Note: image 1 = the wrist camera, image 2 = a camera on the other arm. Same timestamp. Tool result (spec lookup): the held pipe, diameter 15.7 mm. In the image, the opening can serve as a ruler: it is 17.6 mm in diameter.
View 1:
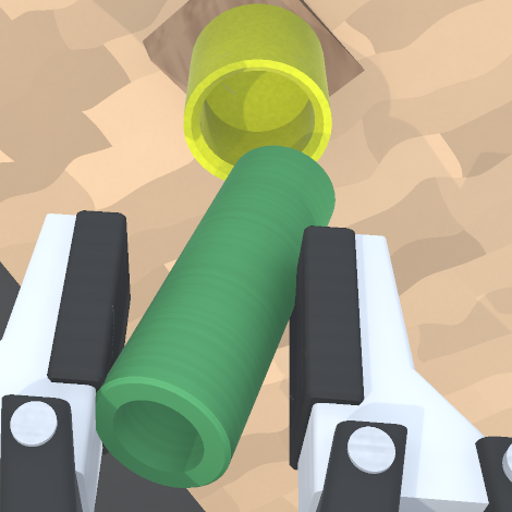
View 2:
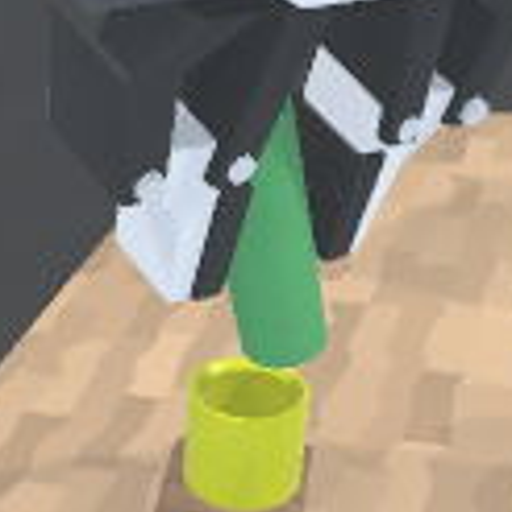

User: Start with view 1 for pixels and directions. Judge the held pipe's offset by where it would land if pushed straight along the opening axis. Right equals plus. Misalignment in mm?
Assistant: 3 mm

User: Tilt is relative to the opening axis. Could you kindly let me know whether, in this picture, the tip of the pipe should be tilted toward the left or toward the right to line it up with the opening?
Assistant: The tip should be tilted toward the left.

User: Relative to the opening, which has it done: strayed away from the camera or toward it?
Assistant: away
